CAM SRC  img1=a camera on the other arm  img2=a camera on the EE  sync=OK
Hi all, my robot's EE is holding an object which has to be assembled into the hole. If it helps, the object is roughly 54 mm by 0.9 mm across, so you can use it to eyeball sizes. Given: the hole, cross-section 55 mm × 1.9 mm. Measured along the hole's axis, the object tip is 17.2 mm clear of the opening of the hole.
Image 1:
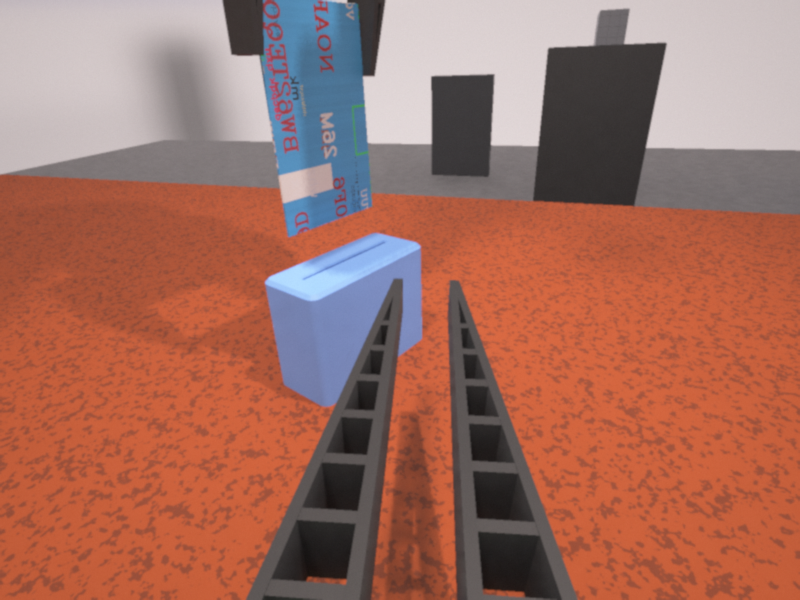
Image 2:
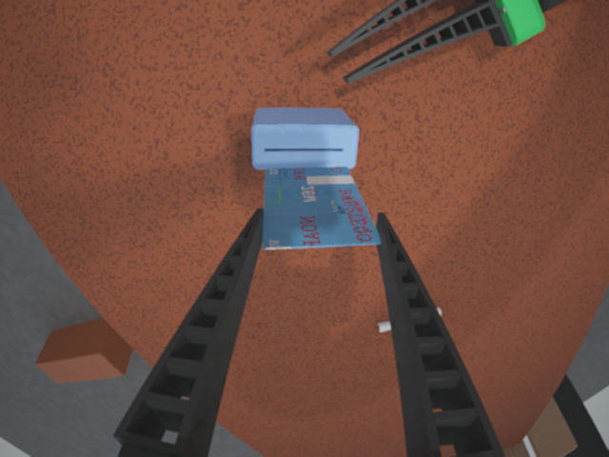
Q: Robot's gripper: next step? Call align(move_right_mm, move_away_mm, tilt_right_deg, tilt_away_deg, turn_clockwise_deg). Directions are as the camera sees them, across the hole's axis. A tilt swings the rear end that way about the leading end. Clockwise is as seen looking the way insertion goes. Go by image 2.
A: align(1.6, -6.3, 1, -1, 2)
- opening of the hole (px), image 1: (347, 258)
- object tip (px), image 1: (333, 220)
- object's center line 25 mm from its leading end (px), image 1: (327, 164)
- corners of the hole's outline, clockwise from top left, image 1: (301, 277), (383, 240), (386, 241), (304, 278)
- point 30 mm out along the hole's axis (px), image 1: (341, 194)
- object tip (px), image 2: (306, 167)
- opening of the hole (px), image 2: (304, 150)
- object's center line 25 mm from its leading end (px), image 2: (310, 184)
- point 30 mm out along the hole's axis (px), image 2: (308, 166)
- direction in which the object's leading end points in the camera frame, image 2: [-0.08, -0.55, 0.83]
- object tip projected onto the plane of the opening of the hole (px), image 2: (304, 158)
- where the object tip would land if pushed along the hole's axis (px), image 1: (337, 255)
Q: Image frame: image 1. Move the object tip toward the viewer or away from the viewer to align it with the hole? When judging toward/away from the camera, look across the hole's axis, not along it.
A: toward
